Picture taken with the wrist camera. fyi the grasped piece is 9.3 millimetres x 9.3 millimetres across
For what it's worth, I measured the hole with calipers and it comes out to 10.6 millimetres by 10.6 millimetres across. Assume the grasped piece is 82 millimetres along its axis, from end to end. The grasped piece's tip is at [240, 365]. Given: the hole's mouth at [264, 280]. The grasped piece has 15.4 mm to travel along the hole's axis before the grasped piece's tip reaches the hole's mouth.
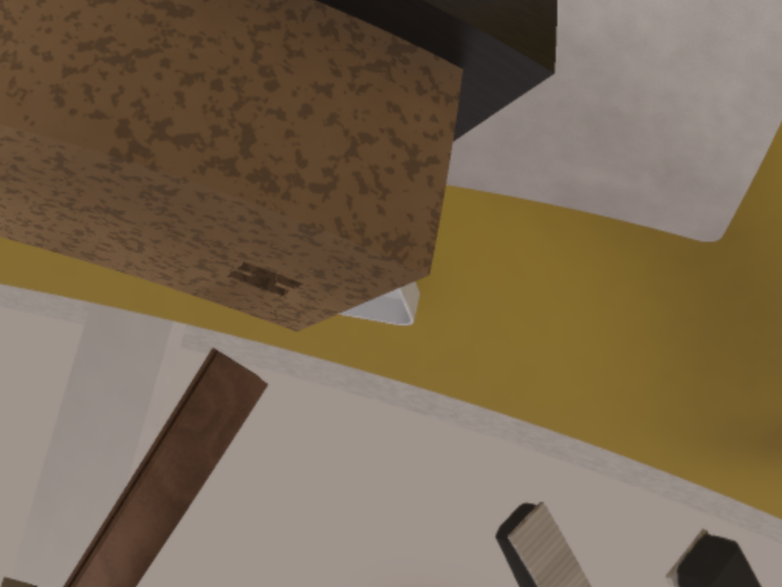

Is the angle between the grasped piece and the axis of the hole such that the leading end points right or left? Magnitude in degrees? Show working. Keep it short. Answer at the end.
Leading end at [240, 365]
30 mm back along its center line: [148, 509]
If it were straight, that would be at [191, 535]
The difference has a component of 50.1 px left
At about 5.8 px/mm, that's 50.1 / 5.8 = 8.6 mm
Its back end leans asin(8.6 / 30) = 17° that way, so its leading end points right
Final answer: 17° right
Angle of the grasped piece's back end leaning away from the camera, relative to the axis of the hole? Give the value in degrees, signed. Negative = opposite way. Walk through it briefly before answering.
If it were straight, the grasped piece would be seen about 79° from end-on
It's seen about 92° from end-on
Its back end leans 92 - 79 = 13° away from the camera, so its leading end points toward the camera
Final answer: 13
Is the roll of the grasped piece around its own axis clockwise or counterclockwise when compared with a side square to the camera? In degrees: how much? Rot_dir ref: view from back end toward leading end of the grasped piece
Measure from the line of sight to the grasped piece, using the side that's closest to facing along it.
15° clockwise
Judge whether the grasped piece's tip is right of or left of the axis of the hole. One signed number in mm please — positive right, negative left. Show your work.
Leading end at [240, 365], hole at [264, 280]
Gap along the axis ≈ 15.4 mm
Pushed straight in, it lands at [262, 281]
Its miss has a component of 1.7 px left
Scale that way ≈ 5.83 px/mm
Offset = 1.7 / 5.83 = 0.3 mm
Final answer: -0.3
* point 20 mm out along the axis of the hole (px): [235, 390]
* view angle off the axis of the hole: 72°
